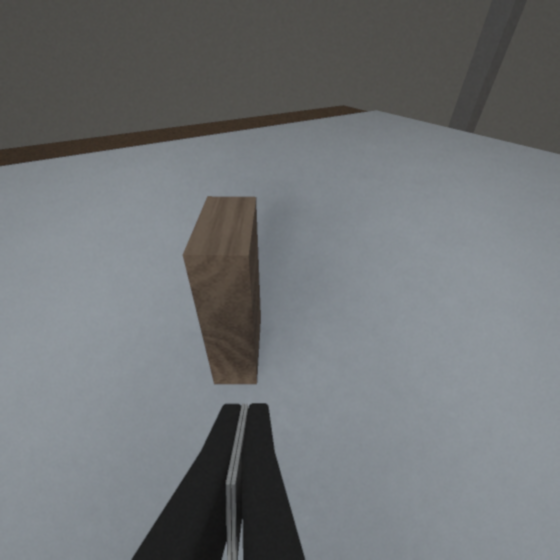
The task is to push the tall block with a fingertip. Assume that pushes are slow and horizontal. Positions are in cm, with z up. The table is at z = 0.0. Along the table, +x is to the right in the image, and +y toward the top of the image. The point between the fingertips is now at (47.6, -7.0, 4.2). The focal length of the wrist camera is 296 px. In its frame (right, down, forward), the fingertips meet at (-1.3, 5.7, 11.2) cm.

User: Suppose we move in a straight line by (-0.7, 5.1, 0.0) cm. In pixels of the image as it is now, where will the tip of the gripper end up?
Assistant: (240, 327)

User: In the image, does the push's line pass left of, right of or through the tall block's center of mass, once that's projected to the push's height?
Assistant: Through it

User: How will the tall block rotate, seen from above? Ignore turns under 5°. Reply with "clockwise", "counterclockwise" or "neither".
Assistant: neither

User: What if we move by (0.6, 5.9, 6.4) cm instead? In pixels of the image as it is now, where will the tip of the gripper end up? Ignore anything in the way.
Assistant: (265, 205)

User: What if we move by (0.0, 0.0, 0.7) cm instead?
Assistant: (244, 423)
